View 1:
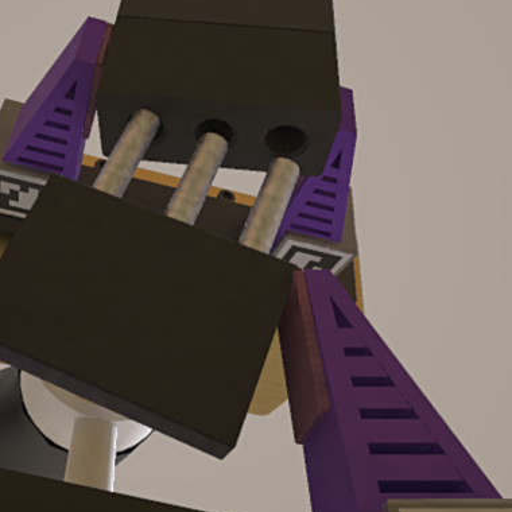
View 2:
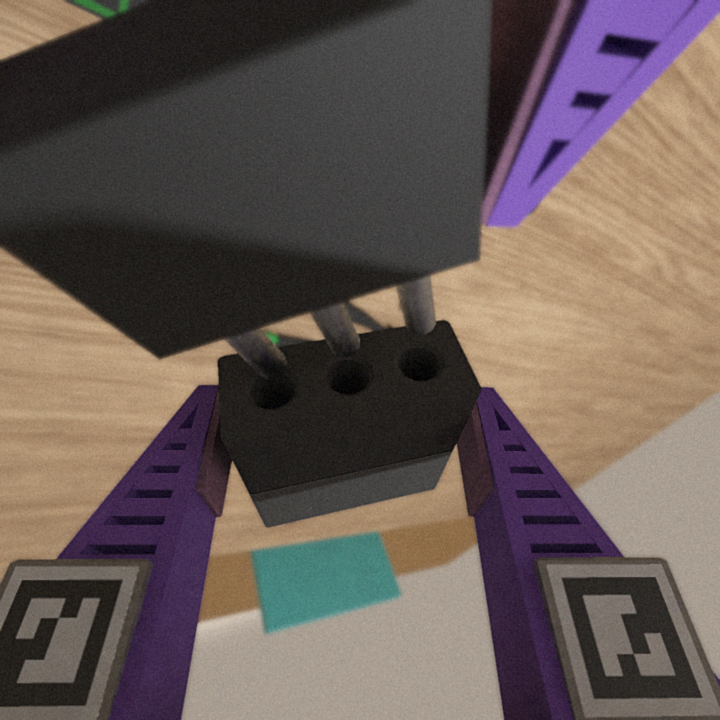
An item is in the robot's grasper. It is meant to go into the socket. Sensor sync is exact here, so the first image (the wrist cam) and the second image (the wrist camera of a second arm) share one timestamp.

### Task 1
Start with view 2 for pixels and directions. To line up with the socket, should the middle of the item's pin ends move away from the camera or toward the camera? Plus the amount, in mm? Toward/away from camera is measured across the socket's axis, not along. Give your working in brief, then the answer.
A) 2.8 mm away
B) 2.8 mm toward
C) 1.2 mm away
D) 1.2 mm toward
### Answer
View 2: tip at (345, 343), socket at (347, 374)
View 1: tip at (214, 143), socket at (213, 136)
Let g be the gap along the axis, d the offset away from view 2's camera, and s the offset to the right in view 2
s ≈ -0.5 mm
In view 2 it looks 4.7 mm out along the axis: 0.58 g + 0.82 d = 4.7
In view 1 it looks 1.0 mm out along the axis: 0.72 g - 0.68 d + 0.17 s = 1.0
Solving: g = 4.1 mm, d = 2.8 mm
=> B
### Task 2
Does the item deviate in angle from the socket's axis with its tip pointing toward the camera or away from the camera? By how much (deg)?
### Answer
Away, 10 degrees
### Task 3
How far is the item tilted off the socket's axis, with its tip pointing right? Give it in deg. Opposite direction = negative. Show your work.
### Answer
Tip at (345, 343)
30 mm back along its center line: (267, 194)
If it were straight, that would be at (346, 153)
The difference has a component of 77.2 px left
At about 10.38 px/mm, that's 77.2 / 10.38 = 7.4 mm
Its back end leans asin(7.4 / 30) = 14° that way, so its tip points right
=> +14
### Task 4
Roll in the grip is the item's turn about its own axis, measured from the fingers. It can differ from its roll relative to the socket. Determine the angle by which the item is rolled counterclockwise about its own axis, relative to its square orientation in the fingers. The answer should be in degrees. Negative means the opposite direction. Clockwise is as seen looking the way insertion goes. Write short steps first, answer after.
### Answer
Across its tip, its midline runs from (260, 369) to (434, 317)
Square in the fingers, that would run from (259, 366) to (435, 320)
So it's rolled about 2° counterclockwise
=> +2
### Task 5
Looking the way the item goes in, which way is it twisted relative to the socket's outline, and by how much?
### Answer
Clockwise, 2°
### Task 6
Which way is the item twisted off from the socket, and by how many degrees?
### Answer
Clockwise, 2°
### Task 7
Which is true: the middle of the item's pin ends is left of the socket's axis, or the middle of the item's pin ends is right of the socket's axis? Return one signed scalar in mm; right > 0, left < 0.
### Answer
-0.5
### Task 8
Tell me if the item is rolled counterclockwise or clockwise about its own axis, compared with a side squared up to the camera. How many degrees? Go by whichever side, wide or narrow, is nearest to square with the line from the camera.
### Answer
Clockwise, 13 degrees
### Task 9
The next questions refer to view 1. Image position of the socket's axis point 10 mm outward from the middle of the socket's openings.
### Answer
(209, 181)
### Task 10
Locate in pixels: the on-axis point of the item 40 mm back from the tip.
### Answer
(108, 368)
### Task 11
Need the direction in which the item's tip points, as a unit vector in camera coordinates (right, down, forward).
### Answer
[0.39, -0.81, 0.43]
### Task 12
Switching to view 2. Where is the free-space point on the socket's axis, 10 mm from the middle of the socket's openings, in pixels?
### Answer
(348, 333)
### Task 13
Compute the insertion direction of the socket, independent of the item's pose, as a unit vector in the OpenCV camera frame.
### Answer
[-0.03, 0.60, 0.80]
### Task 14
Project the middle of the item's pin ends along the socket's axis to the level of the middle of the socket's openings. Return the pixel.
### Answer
(345, 360)
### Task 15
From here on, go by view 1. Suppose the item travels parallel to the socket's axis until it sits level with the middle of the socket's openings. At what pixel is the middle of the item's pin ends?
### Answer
(216, 124)
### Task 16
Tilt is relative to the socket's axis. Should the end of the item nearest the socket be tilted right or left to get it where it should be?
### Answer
left
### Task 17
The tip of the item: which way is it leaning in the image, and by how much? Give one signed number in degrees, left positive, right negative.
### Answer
-16°
